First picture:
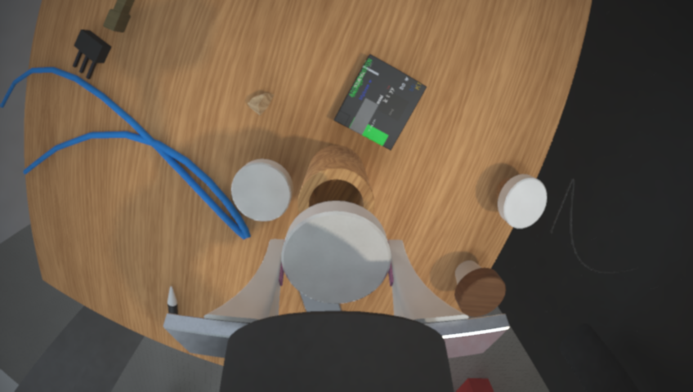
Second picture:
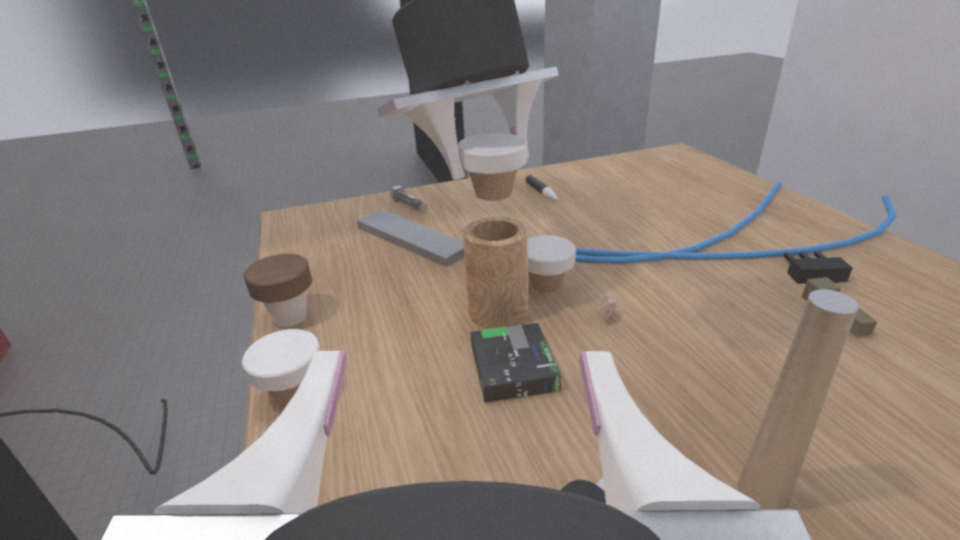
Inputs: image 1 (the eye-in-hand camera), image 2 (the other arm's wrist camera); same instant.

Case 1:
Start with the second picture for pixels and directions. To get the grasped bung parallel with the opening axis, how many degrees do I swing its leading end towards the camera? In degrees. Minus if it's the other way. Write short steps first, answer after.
Leading end at (493, 193)
30 mm back along its center line: (492, 147)
If it were straight, that would be at (492, 147)
The difference has a component of 0.0 px closer to the camera
At about 0.51 px/mm, that's 0.0 / 0.51 = 0.0 mm
Its rear end leans asin(0.0 / 30) = 0° that way
Final answer: 0
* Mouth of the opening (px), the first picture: (336, 205)
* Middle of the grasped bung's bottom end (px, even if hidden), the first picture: (336, 225)
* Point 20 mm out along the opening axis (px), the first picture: (336, 220)
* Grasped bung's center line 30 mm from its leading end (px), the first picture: (336, 259)
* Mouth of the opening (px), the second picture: (495, 230)
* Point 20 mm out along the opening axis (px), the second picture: (494, 202)
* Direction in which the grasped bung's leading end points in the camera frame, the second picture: [0.05, 0.85, 0.52]
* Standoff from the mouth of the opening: 26.0 mm
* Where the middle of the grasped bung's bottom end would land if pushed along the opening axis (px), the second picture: (495, 230)
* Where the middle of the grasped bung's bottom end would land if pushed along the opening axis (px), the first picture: (336, 205)

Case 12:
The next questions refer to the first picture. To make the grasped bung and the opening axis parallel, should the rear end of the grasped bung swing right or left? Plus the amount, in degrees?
0 deg

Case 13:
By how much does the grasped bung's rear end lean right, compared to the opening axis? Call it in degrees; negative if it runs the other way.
0
